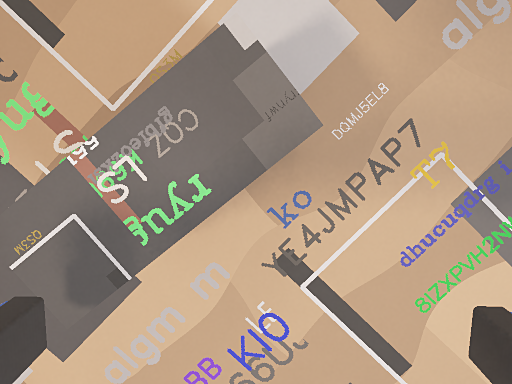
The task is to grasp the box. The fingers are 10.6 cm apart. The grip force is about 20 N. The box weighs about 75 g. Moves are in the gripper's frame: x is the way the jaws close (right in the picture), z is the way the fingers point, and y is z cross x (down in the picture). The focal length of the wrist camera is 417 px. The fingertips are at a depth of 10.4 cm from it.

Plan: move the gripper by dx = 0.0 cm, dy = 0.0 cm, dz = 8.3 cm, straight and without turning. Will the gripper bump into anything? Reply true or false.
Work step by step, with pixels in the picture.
Path of the gripper's tip: (257, 327) to (258, 238)
Height above the table: 10.1 cm to 1.8 cm
After 1.9 cm, a finger hits the box at (52, 273).
Answer: true

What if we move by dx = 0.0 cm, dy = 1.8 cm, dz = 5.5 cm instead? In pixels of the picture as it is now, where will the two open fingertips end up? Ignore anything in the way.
(121, 299) and (394, 305)
